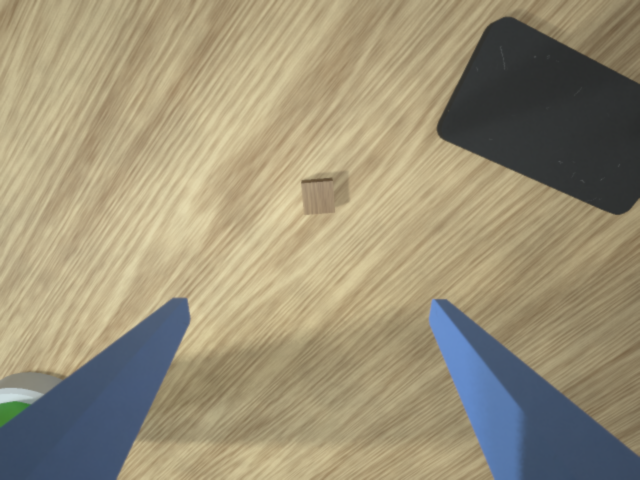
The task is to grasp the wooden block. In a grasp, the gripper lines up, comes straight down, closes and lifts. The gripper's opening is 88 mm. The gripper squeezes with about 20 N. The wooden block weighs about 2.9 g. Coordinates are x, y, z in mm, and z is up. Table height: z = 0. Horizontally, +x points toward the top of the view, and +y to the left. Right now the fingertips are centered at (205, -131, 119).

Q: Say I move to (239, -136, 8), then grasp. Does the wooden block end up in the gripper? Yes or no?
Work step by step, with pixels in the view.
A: Open fingertips: (251, 163) and (389, 165)
Their height above the table: 8 mm
Way in: clear.
Between the pads: nothing. They close 5 mm to the side of it.
Answer: No

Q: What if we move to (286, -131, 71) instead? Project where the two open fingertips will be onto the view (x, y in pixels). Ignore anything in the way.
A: (201, 72) and (417, 75)

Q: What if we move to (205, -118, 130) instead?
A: (139, 326) and (402, 327)

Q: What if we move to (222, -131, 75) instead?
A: (217, 223) and (404, 225)

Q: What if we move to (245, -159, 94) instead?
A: (269, 185) and (493, 187)
